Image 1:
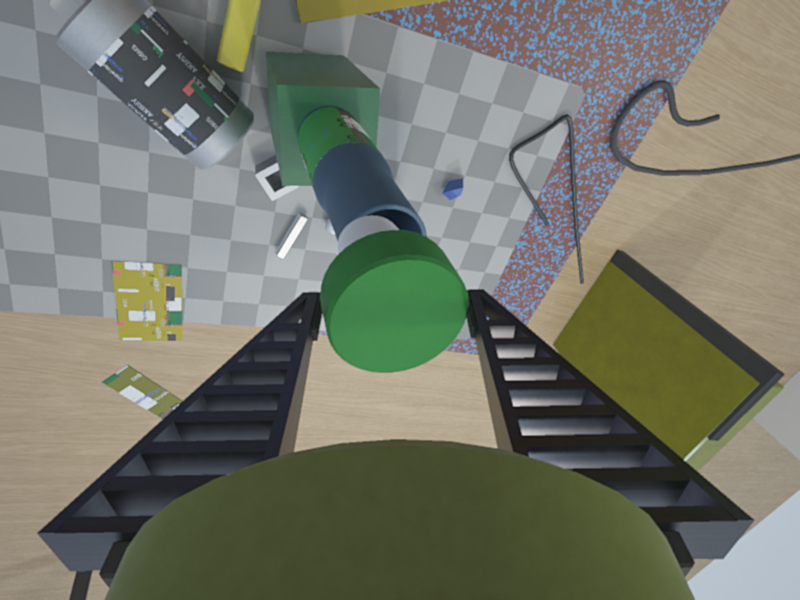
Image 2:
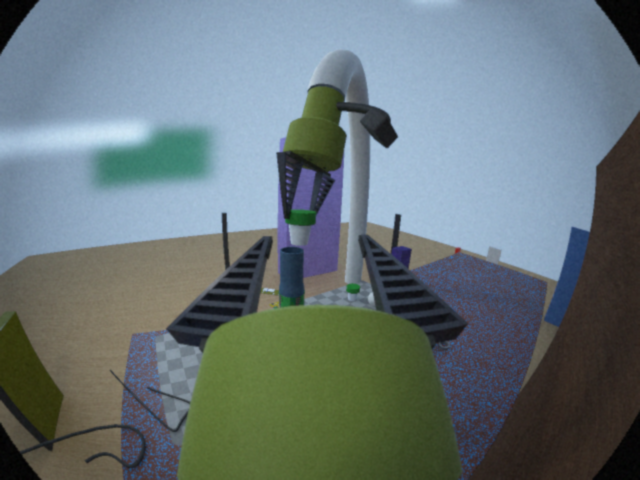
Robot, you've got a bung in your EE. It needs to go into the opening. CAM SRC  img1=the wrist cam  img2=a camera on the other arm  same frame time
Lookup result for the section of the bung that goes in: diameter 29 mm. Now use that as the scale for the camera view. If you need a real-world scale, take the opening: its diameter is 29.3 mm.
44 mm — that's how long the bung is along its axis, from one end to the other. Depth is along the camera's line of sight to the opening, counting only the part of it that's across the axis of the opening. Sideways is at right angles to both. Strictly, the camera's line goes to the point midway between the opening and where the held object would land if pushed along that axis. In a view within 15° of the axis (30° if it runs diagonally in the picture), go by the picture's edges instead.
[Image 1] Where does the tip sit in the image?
(369, 245)

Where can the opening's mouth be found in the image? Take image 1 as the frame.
(385, 245)

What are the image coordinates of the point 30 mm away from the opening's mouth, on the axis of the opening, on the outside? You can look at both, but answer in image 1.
(408, 289)

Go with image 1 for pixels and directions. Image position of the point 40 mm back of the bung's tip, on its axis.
(397, 313)

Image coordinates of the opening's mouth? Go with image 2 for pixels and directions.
(291, 249)

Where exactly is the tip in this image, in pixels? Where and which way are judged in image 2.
(299, 243)

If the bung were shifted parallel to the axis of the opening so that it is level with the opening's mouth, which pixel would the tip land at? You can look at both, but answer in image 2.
(299, 249)

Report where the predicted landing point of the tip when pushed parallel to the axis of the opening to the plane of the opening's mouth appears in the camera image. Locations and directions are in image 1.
(363, 233)

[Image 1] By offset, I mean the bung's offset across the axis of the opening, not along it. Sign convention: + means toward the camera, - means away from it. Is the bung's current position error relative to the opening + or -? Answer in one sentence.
The error is +.

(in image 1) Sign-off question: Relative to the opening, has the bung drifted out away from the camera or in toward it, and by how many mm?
In toward the camera, 9 mm

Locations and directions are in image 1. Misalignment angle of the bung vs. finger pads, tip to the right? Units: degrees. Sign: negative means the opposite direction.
-13

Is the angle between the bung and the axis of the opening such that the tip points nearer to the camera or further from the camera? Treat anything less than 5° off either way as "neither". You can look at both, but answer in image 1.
neither

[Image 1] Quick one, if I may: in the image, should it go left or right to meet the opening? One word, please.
right

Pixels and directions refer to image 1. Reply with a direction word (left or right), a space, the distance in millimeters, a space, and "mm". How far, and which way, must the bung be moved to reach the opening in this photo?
right 5 mm

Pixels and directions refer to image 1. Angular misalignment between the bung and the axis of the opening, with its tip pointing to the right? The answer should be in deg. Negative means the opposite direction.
1

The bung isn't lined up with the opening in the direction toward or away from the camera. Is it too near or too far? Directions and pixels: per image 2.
Too far
